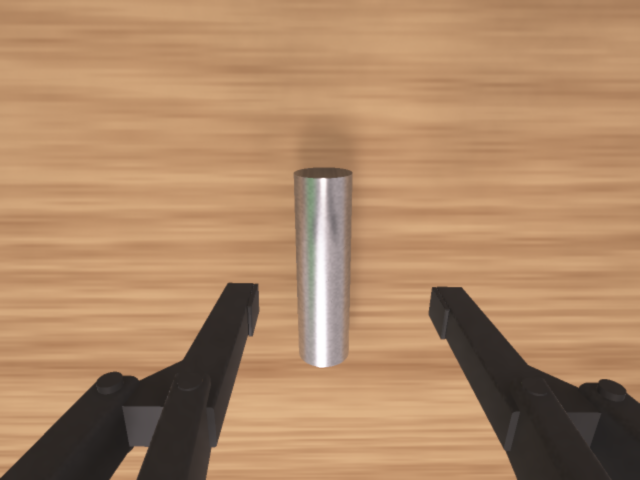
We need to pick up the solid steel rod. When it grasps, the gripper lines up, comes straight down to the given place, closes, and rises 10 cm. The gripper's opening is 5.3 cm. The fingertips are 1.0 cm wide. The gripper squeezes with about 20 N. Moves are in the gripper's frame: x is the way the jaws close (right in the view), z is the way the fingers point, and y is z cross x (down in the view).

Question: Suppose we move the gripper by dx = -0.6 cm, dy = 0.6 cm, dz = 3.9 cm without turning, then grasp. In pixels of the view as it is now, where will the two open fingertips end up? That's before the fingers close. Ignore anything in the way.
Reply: (258, 264) and (388, 266)

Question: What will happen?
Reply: It's held firmly, and lifts cleanly.

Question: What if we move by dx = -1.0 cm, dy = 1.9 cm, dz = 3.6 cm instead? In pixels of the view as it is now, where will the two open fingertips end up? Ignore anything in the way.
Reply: (248, 297) and (377, 299)

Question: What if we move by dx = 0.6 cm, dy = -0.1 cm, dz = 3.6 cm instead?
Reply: (286, 251) and (421, 254)

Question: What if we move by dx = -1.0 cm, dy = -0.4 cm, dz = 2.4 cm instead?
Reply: (239, 255) and (385, 258)

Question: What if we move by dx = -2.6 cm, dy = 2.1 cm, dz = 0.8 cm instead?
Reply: (189, 339) and (343, 341)

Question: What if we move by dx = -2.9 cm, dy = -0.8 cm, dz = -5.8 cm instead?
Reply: (32, 423) and (354, 427)

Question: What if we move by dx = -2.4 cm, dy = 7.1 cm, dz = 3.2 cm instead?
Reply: (218, 403) and (337, 405)

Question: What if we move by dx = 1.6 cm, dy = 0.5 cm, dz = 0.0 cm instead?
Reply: (310, 311) and (478, 314)
